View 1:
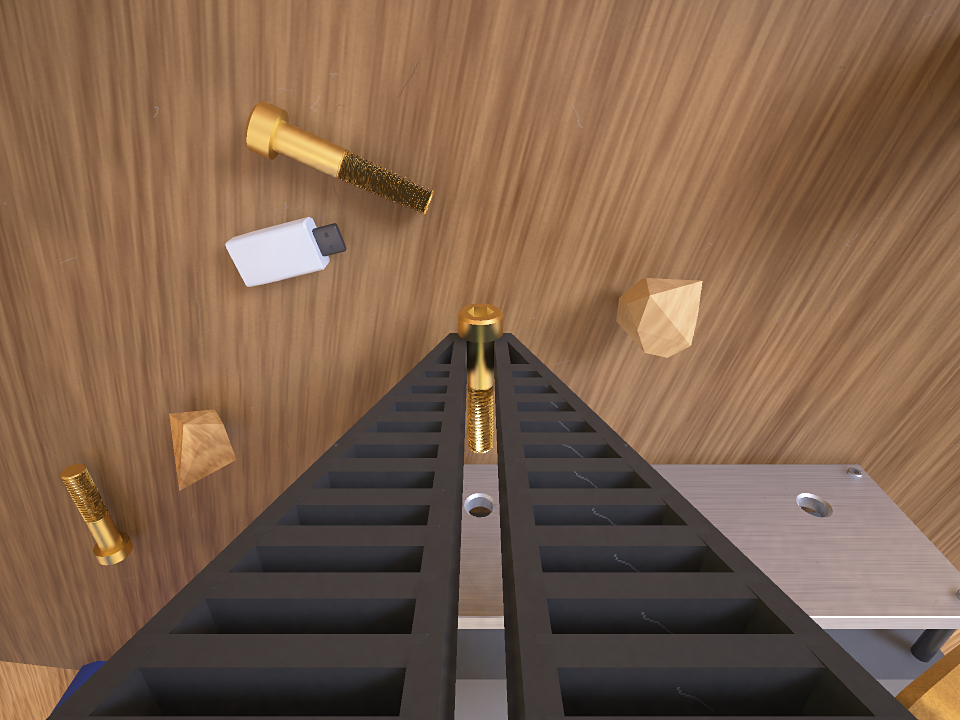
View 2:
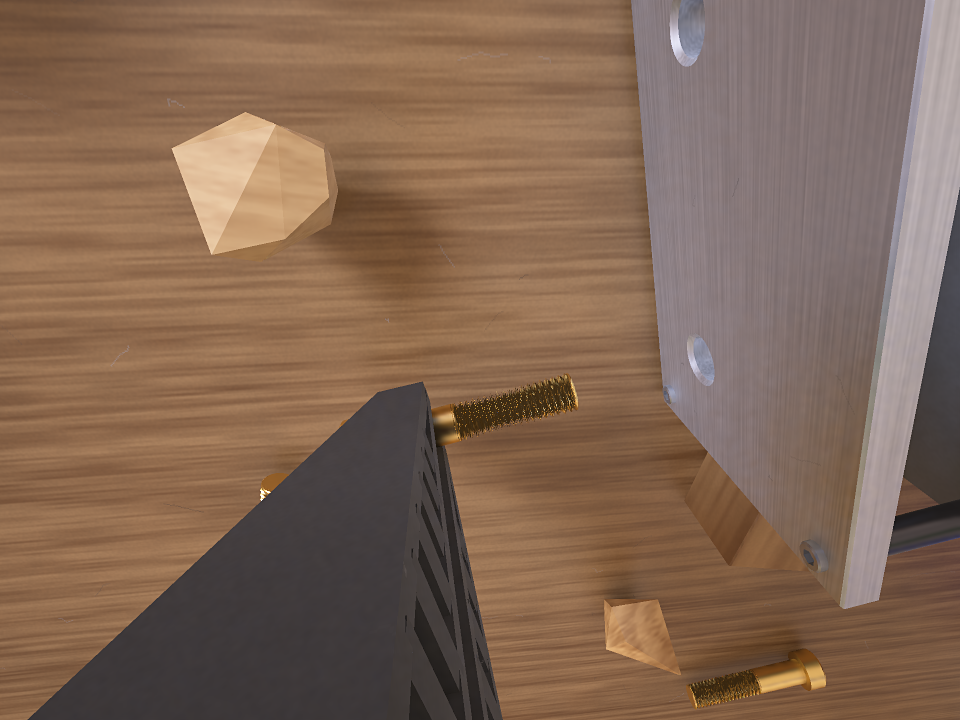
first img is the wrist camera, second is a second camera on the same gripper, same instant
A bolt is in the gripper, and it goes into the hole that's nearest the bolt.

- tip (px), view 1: (480, 445)
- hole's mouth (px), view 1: (480, 505)
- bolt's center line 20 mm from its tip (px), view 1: (480, 393)
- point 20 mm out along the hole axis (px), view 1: (480, 461)
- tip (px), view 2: (572, 391)
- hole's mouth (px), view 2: (700, 359)
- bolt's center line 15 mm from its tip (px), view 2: (500, 410)
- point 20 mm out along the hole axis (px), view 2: (602, 385)
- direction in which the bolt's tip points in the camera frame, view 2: [0.97, -0.26, -0.01]
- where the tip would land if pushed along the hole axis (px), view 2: (698, 357)
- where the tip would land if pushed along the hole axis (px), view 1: (480, 504)

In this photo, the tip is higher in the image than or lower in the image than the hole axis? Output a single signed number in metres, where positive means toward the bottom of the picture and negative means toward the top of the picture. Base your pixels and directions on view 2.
-0.0004

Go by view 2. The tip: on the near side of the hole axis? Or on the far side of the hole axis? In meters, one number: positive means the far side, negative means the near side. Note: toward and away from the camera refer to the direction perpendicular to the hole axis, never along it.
0.0003

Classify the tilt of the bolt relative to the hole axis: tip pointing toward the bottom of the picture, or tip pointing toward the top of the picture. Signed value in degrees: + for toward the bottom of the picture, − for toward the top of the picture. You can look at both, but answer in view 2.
0
